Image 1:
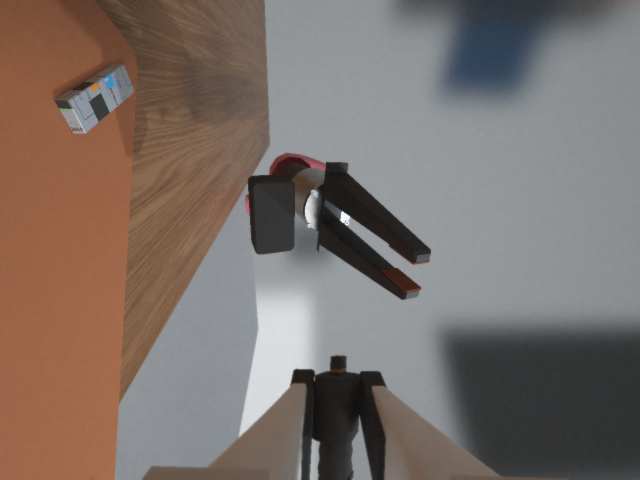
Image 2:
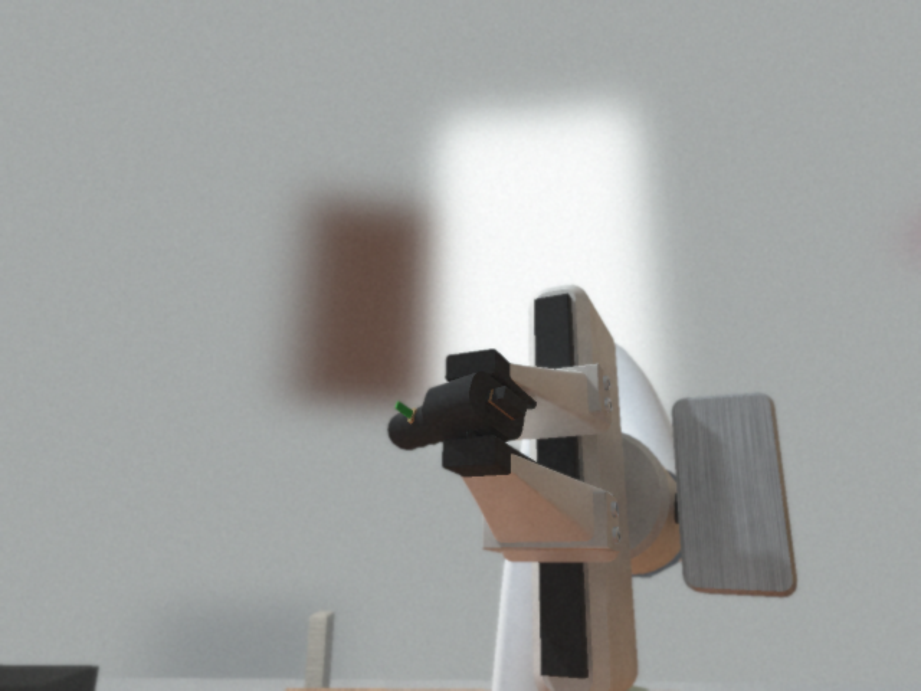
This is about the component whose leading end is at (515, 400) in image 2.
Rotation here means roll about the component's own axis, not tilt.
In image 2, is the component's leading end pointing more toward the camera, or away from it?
Toward
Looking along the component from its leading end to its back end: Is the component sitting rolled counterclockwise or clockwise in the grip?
Clockwise
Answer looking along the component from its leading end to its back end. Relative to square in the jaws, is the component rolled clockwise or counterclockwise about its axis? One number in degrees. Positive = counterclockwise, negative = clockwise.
-17
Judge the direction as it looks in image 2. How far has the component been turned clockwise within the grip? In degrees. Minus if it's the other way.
17
